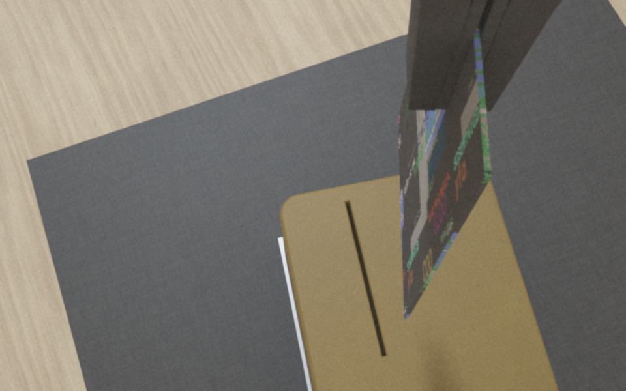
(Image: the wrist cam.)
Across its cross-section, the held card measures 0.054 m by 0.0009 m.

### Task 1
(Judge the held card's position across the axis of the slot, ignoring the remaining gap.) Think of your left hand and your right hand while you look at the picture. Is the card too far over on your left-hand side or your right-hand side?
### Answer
It's too far over on the right-hand side.
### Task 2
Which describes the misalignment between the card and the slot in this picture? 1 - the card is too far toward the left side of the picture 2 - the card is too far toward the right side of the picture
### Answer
2
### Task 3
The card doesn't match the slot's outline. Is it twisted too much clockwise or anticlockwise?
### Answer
clockwise
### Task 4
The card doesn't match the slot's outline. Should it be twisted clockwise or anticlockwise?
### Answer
anticlockwise
